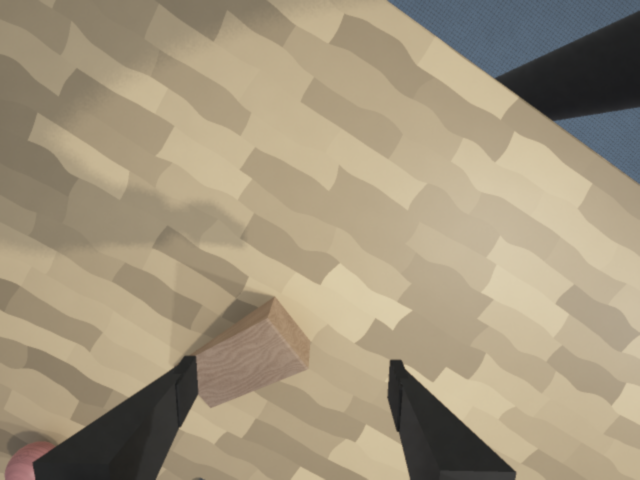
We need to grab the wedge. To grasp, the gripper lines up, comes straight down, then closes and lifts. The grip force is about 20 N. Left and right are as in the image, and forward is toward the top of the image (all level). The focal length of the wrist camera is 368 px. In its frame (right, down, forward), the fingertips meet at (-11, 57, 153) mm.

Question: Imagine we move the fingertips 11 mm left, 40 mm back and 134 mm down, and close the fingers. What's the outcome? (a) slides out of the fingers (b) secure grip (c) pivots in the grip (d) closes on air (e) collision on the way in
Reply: e

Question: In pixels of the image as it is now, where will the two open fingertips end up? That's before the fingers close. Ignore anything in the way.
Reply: (243, 323) and (342, 325)

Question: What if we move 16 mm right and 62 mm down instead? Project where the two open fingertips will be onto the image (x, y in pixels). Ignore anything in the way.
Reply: (260, 313) and (396, 315)

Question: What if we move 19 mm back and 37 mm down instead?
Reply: (224, 366) and (374, 369)

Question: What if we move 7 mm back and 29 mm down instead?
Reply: (217, 355) and (377, 358)

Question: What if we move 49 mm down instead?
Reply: (227, 322) and (372, 325)
